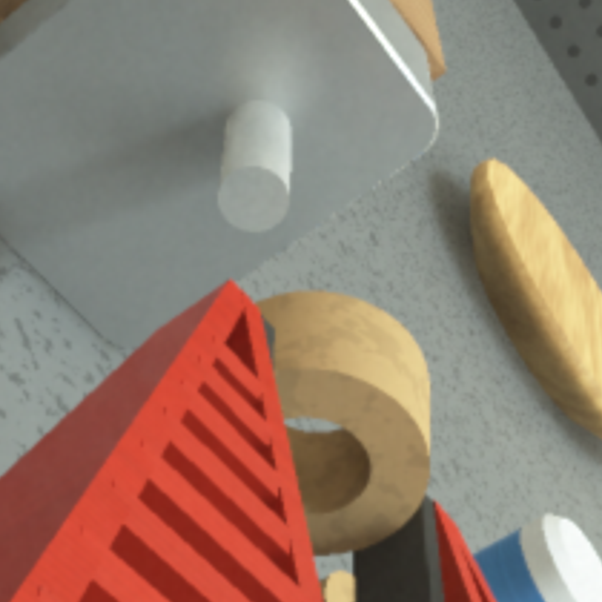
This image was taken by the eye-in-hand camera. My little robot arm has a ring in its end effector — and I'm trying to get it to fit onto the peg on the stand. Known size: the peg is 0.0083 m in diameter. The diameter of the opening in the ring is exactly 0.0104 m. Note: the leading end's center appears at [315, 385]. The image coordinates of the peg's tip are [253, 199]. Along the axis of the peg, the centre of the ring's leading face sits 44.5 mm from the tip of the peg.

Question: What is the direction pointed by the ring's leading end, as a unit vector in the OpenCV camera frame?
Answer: [0.06, -0.66, 0.75]
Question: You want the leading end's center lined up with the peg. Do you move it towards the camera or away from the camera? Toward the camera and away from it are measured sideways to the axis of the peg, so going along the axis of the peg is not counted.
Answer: away
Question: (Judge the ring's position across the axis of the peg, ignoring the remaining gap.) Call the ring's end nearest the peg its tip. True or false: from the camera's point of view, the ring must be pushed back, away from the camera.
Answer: True
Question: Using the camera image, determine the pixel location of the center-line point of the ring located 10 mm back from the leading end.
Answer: [308, 457]
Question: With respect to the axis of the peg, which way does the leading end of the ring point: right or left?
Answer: right
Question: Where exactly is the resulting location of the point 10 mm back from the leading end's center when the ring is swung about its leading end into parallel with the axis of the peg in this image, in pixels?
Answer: [315, 454]
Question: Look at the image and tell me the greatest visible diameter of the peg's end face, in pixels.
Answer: 72 px
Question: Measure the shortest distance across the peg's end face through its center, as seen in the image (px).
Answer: 65 px
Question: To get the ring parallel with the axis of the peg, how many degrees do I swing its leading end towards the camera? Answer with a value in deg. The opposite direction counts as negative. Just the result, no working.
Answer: -2.4
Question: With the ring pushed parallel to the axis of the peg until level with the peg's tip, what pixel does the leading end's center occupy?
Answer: [313, 165]
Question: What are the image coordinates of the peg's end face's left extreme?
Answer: [217, 198]
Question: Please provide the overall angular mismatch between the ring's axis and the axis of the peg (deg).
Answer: 4.2 degrees
